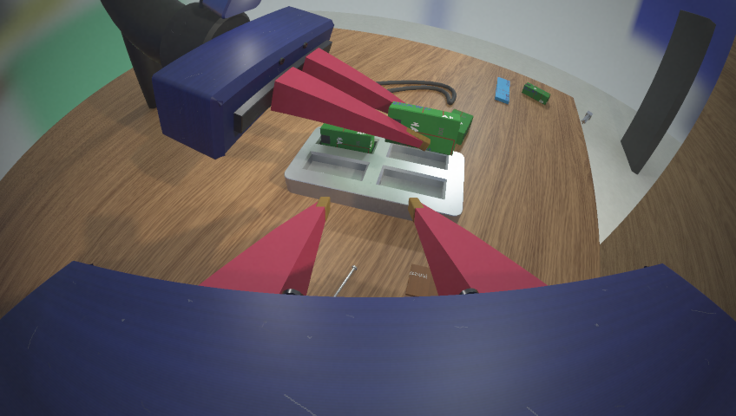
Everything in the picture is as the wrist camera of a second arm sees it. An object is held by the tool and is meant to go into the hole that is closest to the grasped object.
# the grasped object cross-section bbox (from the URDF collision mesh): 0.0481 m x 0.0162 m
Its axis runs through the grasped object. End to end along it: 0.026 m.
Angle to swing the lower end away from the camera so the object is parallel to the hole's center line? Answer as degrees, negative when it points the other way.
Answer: 13

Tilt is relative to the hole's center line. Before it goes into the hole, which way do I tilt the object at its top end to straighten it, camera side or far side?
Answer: Camera side

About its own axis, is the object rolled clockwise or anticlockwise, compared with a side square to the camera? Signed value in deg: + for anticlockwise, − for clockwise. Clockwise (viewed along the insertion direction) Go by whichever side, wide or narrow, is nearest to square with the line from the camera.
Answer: -1

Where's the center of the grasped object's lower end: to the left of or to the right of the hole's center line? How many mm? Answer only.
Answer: left, 0.5 mm

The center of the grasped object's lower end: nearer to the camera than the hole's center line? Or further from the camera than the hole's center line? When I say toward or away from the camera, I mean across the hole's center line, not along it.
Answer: nearer

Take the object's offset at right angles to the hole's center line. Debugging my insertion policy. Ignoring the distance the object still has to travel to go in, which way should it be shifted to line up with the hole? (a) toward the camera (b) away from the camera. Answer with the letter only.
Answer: b

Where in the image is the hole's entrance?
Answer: (412, 181)

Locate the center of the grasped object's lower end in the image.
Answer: (419, 144)

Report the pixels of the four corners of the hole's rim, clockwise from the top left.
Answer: (384, 166), (444, 180), (442, 197), (378, 183)

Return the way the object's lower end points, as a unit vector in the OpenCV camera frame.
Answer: [-0.08, 0.79, 0.61]

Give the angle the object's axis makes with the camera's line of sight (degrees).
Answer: 67°

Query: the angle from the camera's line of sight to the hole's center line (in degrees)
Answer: 46°

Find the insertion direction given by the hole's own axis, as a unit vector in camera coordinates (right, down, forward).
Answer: [-0.03, 0.64, 0.77]

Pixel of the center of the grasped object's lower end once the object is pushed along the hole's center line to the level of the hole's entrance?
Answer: (411, 184)
